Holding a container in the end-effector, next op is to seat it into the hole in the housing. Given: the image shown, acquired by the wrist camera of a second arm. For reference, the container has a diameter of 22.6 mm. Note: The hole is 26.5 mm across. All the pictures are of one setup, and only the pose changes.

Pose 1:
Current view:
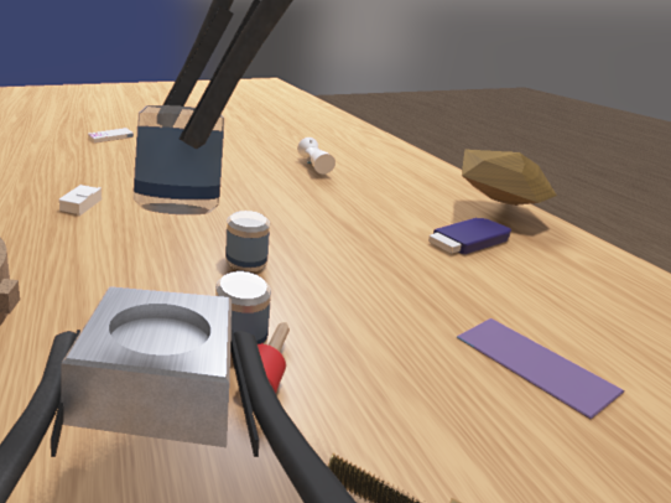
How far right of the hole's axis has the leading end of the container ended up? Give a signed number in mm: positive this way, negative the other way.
3.2

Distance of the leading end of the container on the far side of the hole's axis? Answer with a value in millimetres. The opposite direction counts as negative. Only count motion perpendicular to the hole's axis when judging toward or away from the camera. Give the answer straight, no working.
5.5

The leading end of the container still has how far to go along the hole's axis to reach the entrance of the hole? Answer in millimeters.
29.9 mm

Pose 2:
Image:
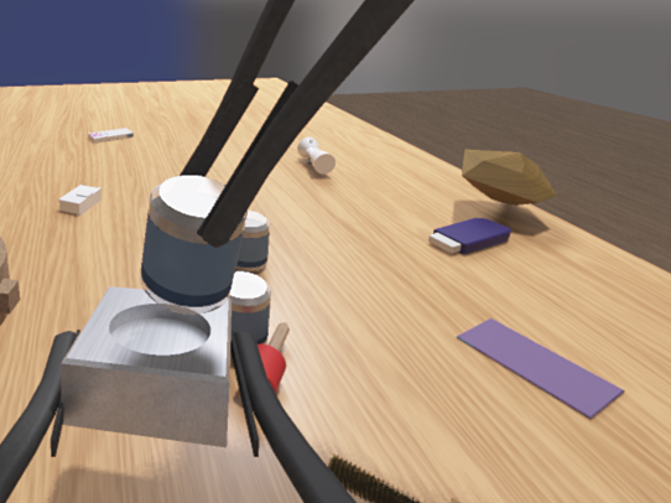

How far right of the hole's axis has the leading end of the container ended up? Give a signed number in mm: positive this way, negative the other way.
5.9

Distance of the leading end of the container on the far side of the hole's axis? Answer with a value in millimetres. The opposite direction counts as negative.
-3.3

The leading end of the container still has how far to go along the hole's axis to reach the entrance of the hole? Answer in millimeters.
12.3 mm

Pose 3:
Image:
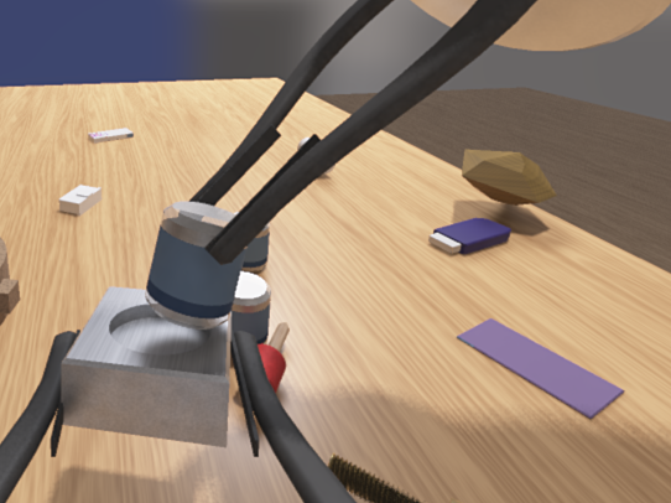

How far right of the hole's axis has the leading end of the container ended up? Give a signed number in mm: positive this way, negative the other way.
6.5

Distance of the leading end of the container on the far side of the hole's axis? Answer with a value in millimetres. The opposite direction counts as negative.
1.5

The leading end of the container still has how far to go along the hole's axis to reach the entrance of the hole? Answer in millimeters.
4.1 mm

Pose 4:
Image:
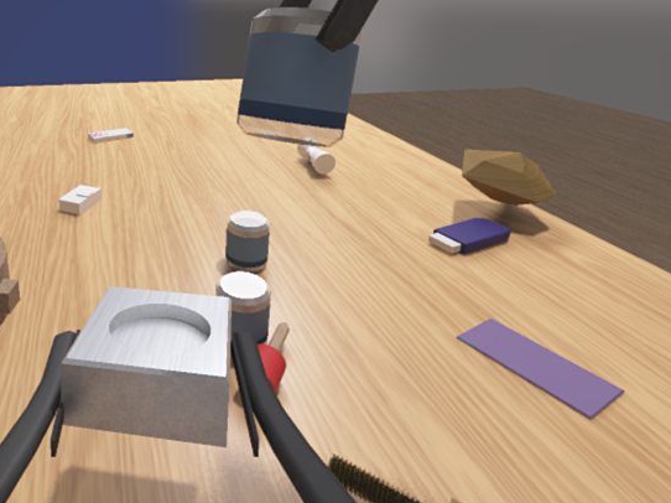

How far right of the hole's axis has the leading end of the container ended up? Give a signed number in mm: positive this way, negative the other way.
27.9

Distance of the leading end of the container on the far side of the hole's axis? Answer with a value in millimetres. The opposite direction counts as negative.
-10.9

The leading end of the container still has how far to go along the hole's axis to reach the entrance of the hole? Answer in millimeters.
51.2 mm

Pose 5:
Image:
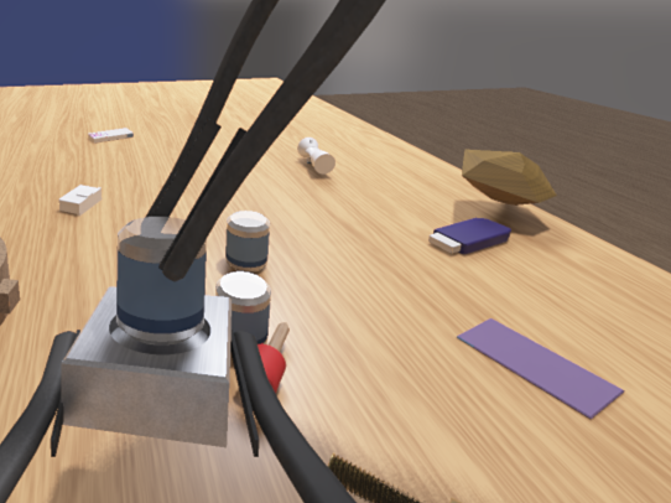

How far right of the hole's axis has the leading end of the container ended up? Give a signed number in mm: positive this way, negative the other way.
0.0

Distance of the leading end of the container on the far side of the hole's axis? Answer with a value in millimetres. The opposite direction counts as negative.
0.0

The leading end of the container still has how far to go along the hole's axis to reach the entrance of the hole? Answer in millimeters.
0.1 mm

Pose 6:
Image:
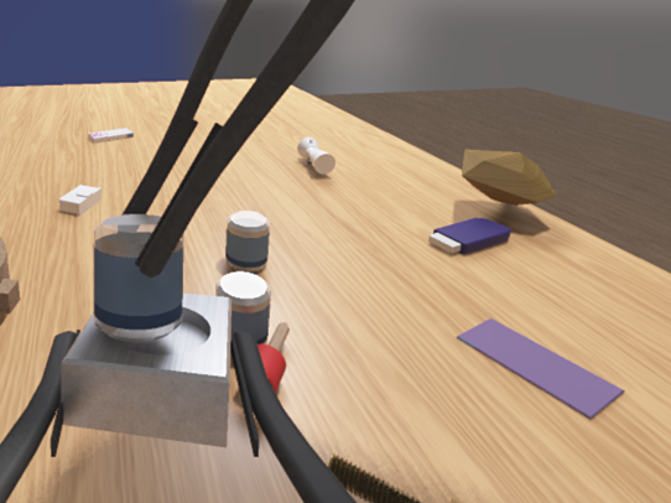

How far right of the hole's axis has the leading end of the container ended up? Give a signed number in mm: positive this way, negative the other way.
-5.6

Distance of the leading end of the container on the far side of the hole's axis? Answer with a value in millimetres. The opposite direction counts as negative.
-1.4

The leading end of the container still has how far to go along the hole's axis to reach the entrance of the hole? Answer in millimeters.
1.2 mm

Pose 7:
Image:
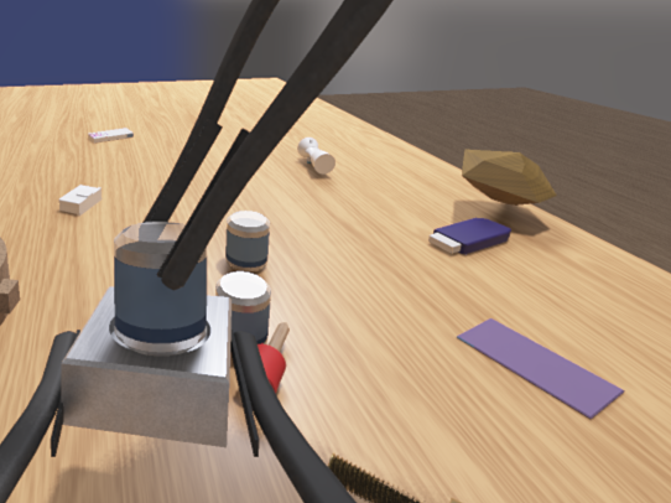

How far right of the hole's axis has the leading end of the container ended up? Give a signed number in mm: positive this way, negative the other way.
0.2

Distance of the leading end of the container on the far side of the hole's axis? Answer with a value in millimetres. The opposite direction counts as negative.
-6.1

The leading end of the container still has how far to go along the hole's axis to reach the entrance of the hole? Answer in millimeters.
0.6 mm
